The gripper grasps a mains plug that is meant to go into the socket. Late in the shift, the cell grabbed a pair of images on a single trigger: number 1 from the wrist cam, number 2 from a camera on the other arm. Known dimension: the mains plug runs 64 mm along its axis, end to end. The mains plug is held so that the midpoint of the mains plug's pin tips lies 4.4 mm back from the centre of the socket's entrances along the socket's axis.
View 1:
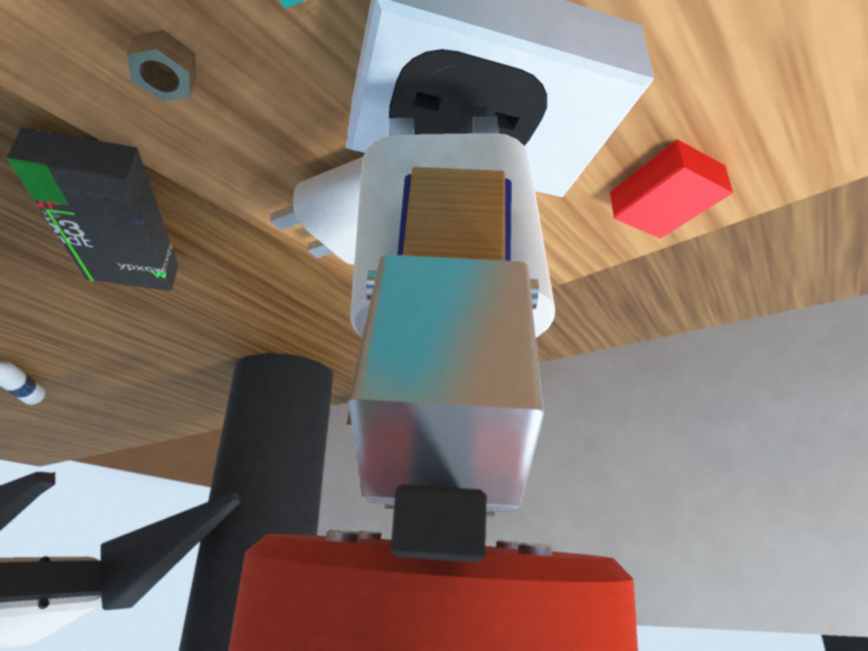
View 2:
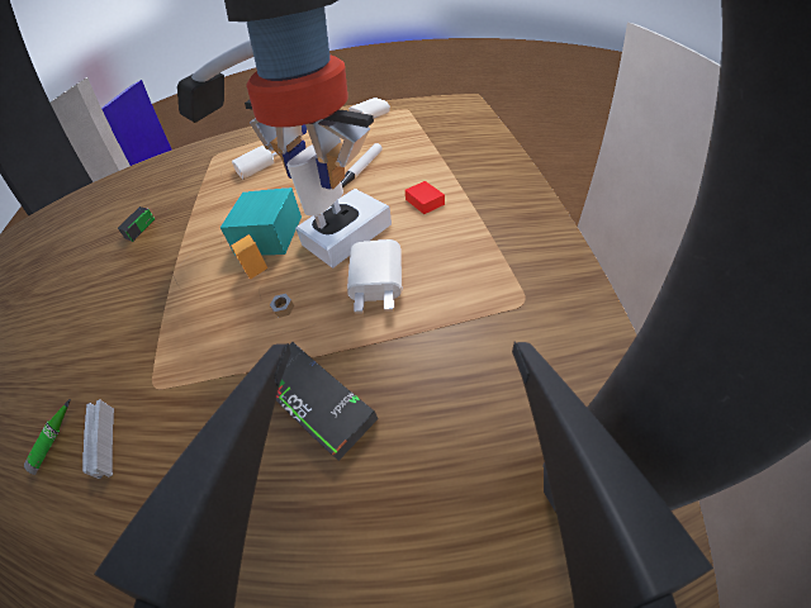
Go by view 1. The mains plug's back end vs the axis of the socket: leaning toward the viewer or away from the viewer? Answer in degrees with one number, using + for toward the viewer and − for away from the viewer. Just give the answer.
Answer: 6
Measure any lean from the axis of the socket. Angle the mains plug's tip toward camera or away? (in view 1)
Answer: toward
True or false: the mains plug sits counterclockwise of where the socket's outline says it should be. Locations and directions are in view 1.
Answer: True.
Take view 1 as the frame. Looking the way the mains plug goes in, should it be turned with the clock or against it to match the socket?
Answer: With it
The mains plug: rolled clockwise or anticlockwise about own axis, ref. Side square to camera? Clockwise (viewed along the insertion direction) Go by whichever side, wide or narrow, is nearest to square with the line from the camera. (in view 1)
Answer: Clockwise
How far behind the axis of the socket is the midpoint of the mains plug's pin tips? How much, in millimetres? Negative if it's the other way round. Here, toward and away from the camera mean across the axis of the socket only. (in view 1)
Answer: -0.4
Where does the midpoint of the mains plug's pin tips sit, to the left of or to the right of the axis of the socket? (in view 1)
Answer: Left
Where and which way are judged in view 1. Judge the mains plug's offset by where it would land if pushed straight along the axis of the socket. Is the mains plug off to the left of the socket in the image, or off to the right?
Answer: It's off to the left.
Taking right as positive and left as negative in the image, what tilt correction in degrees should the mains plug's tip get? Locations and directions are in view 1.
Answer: 3°
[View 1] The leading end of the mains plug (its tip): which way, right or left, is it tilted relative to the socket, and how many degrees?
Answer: Left, 3°
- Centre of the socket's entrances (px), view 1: (466, 111)
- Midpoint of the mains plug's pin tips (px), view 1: (443, 122)
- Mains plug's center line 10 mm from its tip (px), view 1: (444, 147)
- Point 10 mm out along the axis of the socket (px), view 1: (467, 139)
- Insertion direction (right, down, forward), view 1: [0.02, -0.90, 0.44]
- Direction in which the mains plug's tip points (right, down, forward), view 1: [-0.02, -0.84, 0.54]
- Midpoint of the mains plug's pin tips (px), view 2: (330, 219)
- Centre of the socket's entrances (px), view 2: (335, 218)
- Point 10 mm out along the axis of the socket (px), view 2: (333, 209)
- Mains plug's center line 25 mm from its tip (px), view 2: (322, 194)
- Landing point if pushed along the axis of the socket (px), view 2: (331, 222)
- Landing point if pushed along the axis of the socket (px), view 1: (443, 110)
